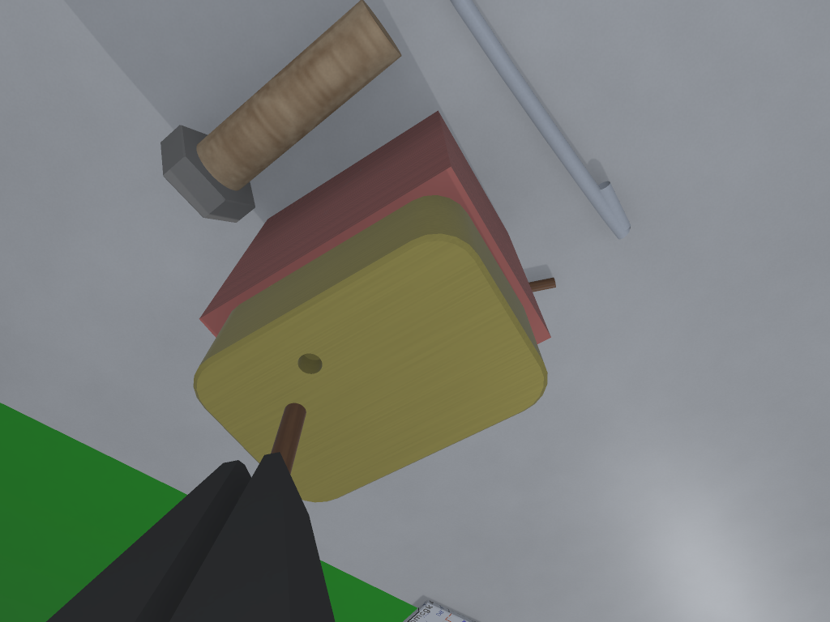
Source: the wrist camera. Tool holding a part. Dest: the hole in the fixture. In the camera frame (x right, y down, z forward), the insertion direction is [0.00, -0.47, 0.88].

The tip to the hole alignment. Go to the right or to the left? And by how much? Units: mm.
0 mm
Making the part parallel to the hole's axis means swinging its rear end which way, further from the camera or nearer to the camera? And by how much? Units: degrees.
nearer, 0.3°
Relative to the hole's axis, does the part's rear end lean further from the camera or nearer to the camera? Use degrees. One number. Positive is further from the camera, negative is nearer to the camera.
0.3
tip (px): (295, 411)
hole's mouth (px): (310, 363)
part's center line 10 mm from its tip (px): (285, 446)
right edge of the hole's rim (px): (321, 367)
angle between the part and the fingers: 0.5°
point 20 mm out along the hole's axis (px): (293, 421)
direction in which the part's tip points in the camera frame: [0.00, -0.47, 0.88]
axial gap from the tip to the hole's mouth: 17 mm
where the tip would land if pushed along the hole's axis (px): (309, 364)
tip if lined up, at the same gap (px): (296, 411)
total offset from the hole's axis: 0 mm
